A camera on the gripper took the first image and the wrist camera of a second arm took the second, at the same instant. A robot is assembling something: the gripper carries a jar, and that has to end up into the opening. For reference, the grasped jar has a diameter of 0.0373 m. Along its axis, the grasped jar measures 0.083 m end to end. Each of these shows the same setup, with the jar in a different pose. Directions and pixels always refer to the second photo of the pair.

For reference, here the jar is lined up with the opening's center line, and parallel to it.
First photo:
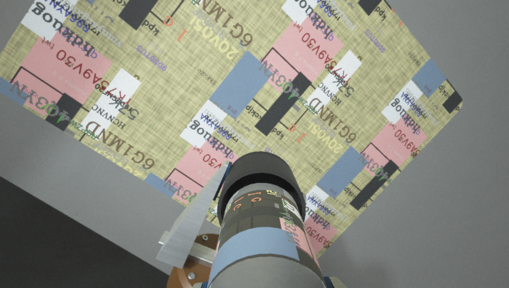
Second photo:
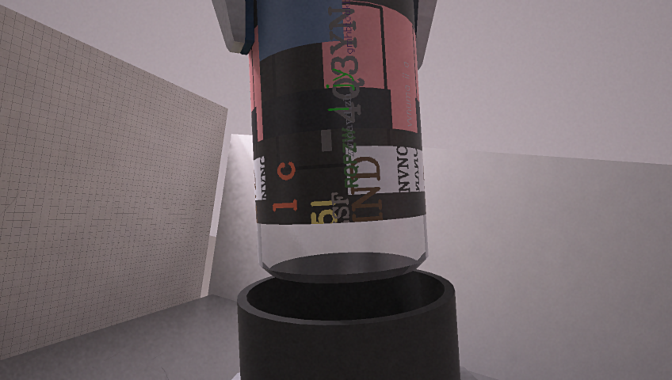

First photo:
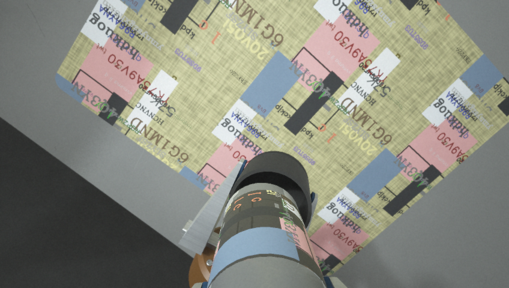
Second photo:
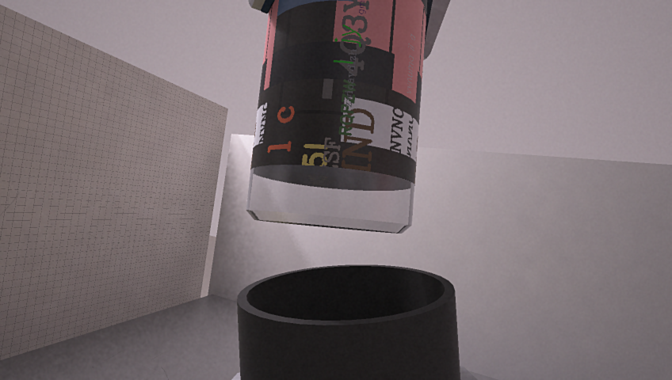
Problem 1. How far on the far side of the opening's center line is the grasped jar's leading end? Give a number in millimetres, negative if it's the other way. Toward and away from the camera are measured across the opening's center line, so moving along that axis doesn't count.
1.0
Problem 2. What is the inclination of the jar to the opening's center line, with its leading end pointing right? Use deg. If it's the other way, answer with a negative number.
-8
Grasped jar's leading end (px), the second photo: (328, 226)
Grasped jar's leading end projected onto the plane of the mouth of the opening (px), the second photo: (331, 285)
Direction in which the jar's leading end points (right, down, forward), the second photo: [-0.09, 0.99, -0.10]

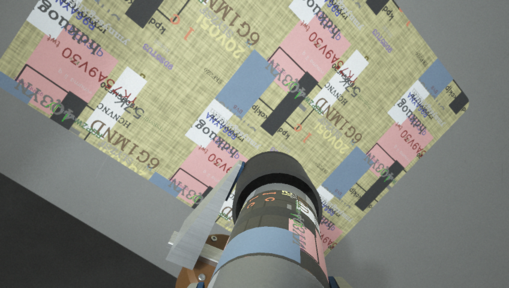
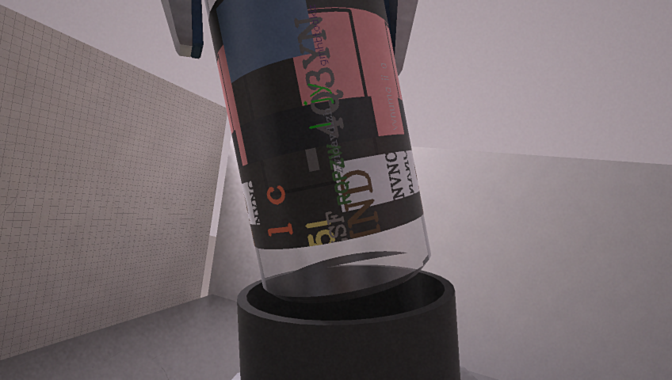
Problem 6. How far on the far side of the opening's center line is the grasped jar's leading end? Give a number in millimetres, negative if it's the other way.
-0.4
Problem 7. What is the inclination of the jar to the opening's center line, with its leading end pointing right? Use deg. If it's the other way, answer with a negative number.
8
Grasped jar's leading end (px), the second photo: (347, 272)
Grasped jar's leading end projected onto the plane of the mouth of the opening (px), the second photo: (348, 285)
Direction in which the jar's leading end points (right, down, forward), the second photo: [0.19, 0.98, 0.03]

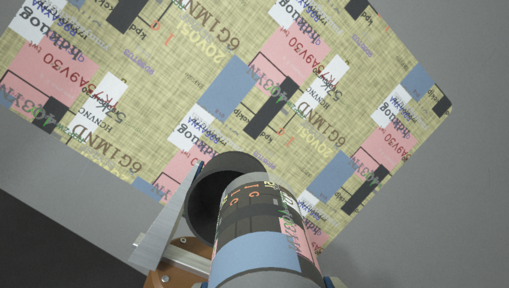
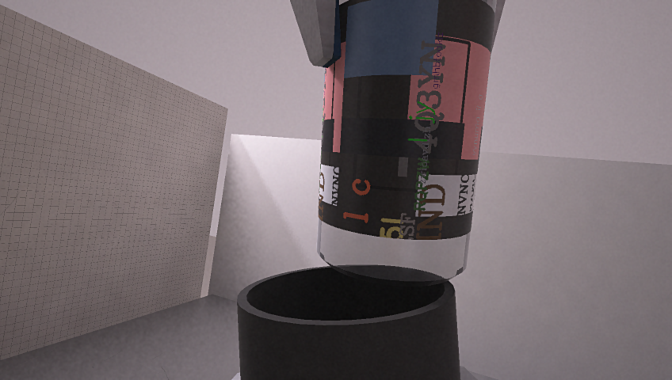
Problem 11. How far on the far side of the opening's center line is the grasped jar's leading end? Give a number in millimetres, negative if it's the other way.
12.0
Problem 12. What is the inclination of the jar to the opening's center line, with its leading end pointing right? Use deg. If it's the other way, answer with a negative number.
-7
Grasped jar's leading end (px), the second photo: (388, 259)
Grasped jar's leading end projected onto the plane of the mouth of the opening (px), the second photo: (389, 272)
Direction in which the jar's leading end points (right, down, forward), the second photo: [-0.05, 0.99, 0.14]

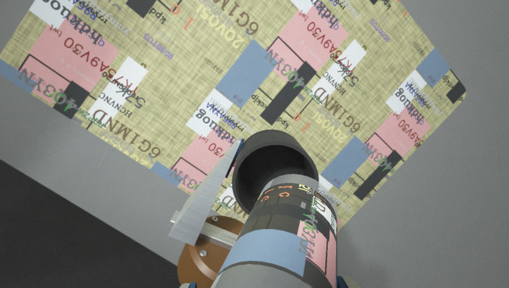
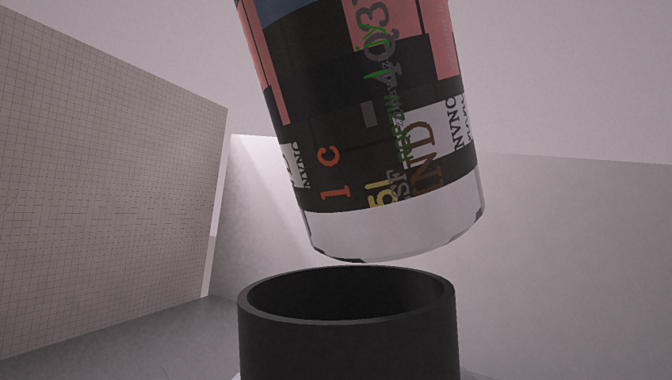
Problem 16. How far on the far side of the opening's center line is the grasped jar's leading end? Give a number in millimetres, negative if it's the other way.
-1.2
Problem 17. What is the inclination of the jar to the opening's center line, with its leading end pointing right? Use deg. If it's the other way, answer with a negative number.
11
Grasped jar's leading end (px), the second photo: (394, 225)
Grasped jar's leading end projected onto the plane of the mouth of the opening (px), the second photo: (398, 285)
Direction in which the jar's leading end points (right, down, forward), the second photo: [0.27, 0.94, 0.21]
